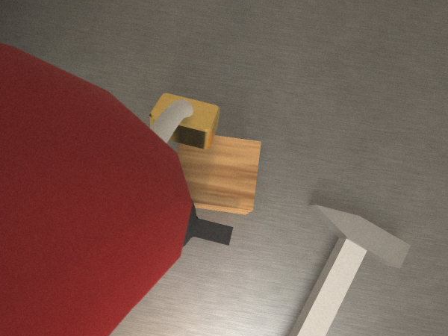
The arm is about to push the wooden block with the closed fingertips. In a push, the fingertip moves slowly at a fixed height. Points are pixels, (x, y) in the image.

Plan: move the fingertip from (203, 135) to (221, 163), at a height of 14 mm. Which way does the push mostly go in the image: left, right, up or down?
down

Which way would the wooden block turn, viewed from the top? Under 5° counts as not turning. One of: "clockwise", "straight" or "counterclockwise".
clockwise
